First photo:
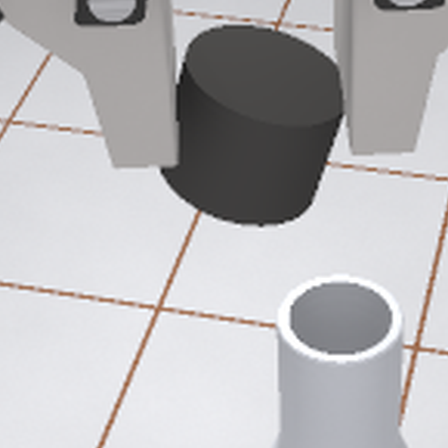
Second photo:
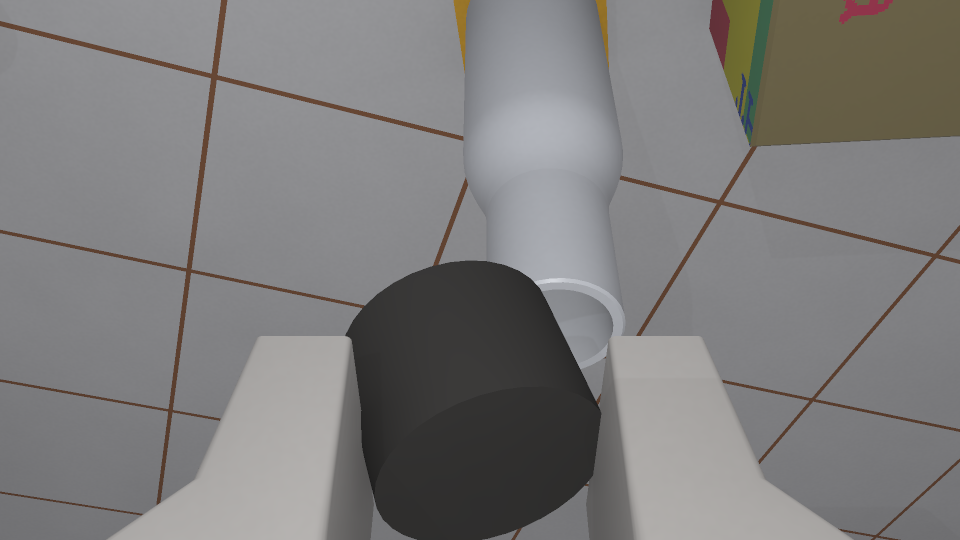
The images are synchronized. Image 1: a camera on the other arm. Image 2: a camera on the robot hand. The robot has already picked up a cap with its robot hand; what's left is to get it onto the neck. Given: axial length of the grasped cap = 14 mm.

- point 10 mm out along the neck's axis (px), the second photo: [562, 403]
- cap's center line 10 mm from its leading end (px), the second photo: [478, 426]
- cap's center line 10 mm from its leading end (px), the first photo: [258, 105]
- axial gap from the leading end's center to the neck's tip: 12.4 mm
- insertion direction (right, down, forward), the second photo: [0.00, -0.69, 0.73]
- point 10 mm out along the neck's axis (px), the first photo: [340, 252]
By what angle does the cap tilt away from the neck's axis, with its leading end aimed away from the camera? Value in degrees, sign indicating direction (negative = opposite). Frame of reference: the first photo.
-2
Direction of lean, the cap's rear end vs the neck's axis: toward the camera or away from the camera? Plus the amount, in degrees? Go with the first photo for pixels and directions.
away, 2°
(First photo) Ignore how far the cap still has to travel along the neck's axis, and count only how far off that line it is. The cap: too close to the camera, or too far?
Too far
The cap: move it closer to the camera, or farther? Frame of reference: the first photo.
Closer
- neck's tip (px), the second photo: [556, 329]
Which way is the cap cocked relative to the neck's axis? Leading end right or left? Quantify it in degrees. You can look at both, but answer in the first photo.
left, 16°
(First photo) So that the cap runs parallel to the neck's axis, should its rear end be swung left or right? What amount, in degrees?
left, 16°
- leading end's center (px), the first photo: [236, 174]
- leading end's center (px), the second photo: [446, 340]
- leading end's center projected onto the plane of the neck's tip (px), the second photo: [449, 246]
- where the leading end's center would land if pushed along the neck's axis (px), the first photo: [240, 253]
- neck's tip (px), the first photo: [340, 317]
